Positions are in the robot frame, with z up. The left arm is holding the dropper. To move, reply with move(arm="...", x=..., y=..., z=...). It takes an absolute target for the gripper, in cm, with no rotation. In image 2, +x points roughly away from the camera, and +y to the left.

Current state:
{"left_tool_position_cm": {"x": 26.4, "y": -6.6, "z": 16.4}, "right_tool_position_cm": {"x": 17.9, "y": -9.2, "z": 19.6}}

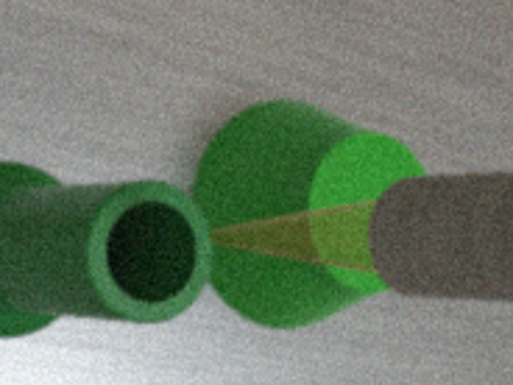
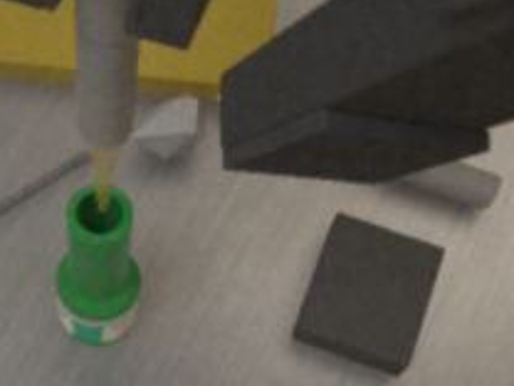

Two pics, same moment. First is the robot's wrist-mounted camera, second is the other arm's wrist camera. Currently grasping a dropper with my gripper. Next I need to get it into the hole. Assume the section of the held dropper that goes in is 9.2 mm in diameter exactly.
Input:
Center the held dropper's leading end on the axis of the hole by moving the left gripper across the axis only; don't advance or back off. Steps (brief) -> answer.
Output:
Now at {"x": 26.4, "y": -6.6, "z": 16.4}
Move by {"x": 0.4, "y": 0.1, "z": 0.0}
x: 26.4 + 0.4 = 26.8
y: -6.6 + 0.1 = -6.5
z: 16.4 + 0.0 = 16.4
Answer: move(arm="left", x=26.8, y=-6.5, z=16.4)

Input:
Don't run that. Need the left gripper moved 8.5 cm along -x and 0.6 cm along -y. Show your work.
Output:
Now at {"x": 26.4, "y": -6.6, "z": 16.4}
Move by {"x": -8.5, "y": -0.6, "z": 0.0}
x: 26.4 - 8.5 = 17.9
y: -6.6 - 0.6 = -7.2
z: 16.4 + 0.0 = 16.4
Answer: move(arm="left", x=17.9, y=-7.2, z=16.4)
